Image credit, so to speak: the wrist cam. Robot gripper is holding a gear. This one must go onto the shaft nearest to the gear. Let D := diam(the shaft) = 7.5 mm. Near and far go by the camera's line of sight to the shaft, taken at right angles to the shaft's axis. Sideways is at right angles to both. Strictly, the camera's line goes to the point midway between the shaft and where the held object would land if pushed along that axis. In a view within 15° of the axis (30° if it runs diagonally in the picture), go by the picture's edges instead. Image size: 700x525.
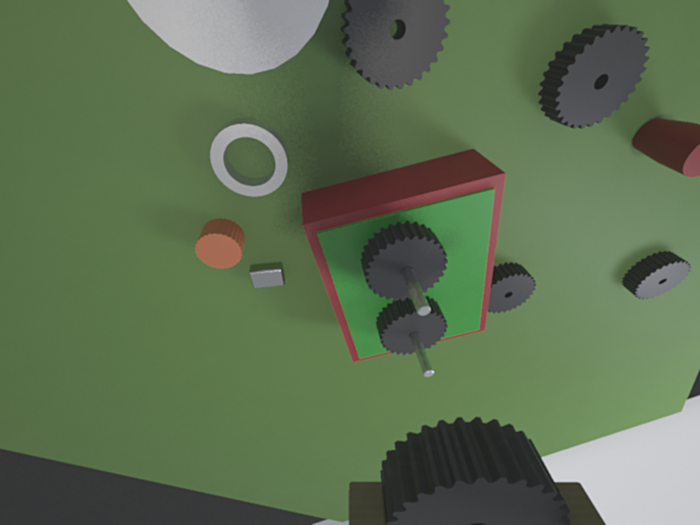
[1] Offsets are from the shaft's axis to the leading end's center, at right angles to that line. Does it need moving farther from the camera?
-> Yes.
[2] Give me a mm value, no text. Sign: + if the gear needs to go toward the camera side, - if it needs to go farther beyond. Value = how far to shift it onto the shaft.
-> -9.6
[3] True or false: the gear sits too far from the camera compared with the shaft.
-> False
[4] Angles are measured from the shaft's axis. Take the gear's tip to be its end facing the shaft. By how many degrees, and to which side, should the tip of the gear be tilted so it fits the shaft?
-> 3° to the left
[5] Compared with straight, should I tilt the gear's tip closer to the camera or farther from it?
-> Closer to the camera.
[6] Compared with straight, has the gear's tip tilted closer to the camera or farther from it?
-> Farther from the camera.
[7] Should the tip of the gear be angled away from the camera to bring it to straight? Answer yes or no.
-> no
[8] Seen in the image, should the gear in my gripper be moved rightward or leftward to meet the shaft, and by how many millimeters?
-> Rightward, 11.6 mm
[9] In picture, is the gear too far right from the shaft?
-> No
